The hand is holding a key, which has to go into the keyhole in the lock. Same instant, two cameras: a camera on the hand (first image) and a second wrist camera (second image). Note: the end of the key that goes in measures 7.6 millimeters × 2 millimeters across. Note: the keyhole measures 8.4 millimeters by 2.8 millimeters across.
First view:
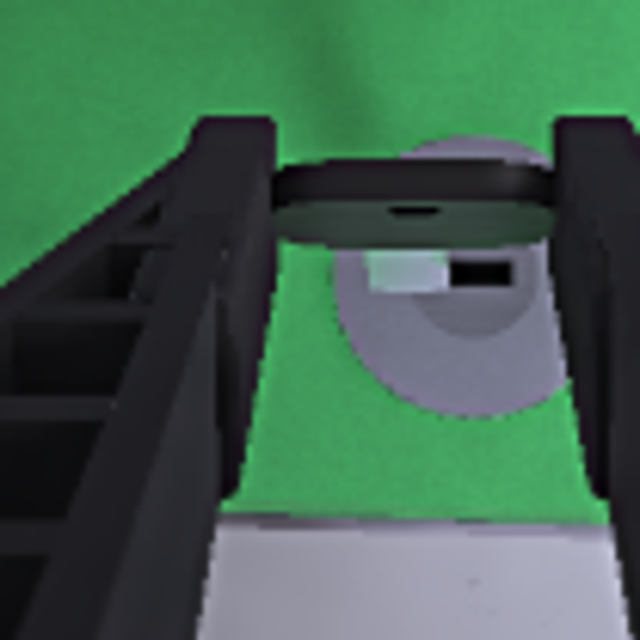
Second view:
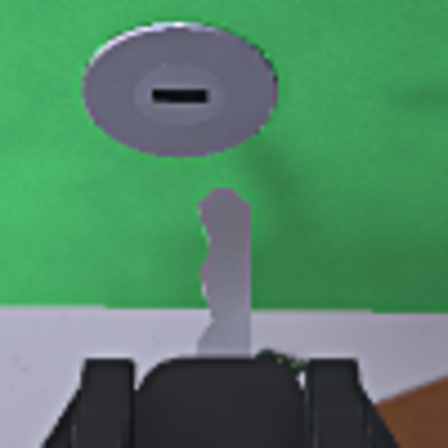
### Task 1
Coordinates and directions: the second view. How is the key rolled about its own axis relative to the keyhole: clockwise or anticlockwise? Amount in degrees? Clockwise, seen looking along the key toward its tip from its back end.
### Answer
anticlockwise, 2°
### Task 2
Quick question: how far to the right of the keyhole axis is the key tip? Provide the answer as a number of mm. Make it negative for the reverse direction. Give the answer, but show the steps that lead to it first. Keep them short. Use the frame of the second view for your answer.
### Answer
Tip at [222, 192], keyhole at [179, 95]
Gap along the axis ≈ 21.8 mm
Pushed straight in, it lands at [222, 78]
Its miss has a component of 42.9 px to the right
Scale that way ≈ 6.69 px/mm
Offset = 42.9 / 6.69 = 6.4 mm
=> 6.4
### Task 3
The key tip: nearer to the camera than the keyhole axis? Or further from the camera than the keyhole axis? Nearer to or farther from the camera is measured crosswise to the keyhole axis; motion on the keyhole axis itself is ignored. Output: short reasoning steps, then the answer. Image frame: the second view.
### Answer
Tip at [222, 192], keyhole at [179, 95]
Gap along the axis ≈ 21.8 mm
Pushed straight in, it lands at [222, 78]
Its miss has a component of 17.6 px nearer to the camera
Scale that way ≈ 4.57 px/mm
Offset = 17.6 / 4.57 = 3.9 mm
=> nearer
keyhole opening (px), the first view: [473, 273]
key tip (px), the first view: [410, 282]
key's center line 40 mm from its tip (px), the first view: [413, 203]
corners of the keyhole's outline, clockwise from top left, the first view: [433, 258], [514, 260], [513, 287], [432, 285]
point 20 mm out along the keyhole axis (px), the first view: [479, 245]
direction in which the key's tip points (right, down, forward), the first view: [-0.01, 0.33, 0.94]
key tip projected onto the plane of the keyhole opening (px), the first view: [410, 309]
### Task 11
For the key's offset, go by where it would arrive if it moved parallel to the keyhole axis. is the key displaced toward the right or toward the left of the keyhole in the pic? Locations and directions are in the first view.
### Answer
toward the left
